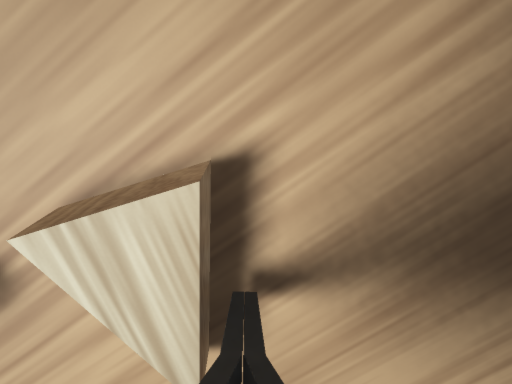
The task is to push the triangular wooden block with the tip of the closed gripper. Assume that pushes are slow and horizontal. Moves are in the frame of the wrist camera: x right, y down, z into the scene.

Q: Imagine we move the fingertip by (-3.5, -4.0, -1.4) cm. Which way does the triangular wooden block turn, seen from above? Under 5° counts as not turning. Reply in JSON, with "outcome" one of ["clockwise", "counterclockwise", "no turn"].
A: {"outcome": "counterclockwise"}
